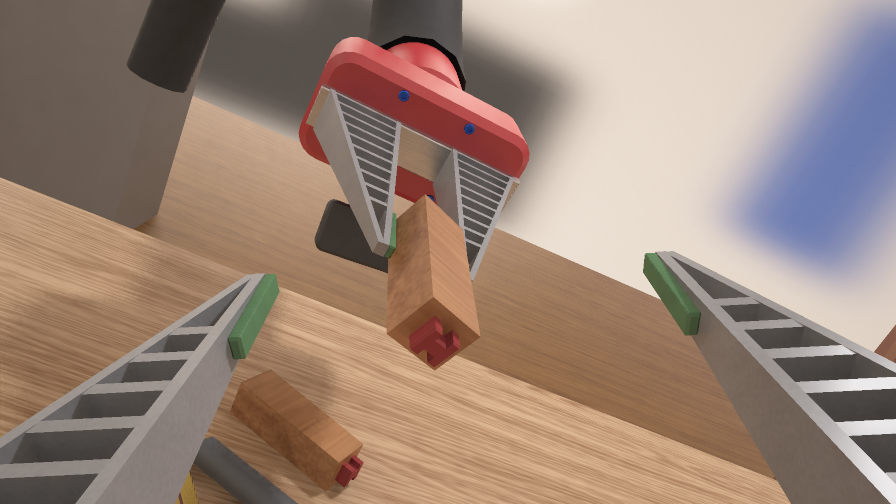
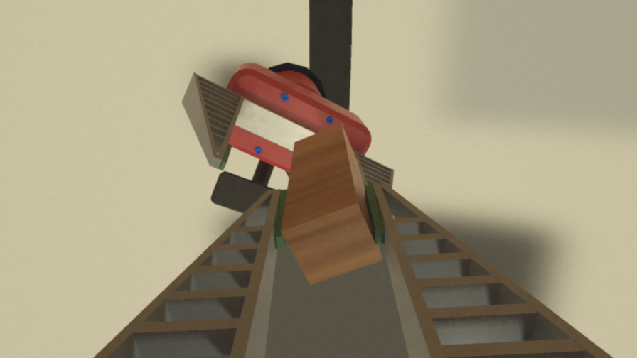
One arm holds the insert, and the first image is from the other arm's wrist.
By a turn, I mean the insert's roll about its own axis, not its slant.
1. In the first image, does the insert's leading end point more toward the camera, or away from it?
Toward
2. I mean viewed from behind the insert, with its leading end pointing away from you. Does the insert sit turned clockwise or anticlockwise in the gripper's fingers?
Anticlockwise
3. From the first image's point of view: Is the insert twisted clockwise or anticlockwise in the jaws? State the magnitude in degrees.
Clockwise, 20 degrees
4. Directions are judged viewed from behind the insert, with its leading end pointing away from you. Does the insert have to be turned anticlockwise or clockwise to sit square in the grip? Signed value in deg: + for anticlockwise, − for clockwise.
-20
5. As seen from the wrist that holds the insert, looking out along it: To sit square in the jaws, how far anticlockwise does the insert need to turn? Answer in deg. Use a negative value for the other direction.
-20
